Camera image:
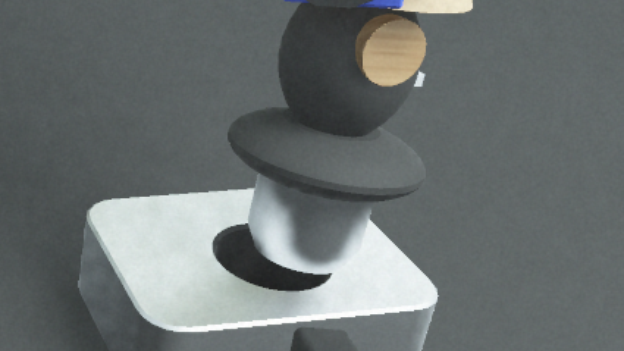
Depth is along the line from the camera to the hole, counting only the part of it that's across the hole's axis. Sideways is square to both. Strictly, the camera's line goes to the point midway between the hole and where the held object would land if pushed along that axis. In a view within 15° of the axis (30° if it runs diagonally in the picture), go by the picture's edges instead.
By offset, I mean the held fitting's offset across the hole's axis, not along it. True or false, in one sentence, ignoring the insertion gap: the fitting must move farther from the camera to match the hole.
True, it must move farther from the camera.

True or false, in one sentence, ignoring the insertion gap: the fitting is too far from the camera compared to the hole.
False, it is not too far from the camera.

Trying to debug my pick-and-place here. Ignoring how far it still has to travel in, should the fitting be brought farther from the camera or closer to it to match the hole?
Farther

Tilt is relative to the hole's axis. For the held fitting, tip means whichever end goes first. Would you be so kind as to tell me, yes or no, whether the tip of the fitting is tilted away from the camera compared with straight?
No

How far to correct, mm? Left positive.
5.2 mm

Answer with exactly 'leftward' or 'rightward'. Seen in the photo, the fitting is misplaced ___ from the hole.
rightward

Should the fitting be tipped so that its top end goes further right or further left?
left

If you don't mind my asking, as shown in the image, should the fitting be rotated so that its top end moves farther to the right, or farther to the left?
Its top end should move 1.5° farther to the left.
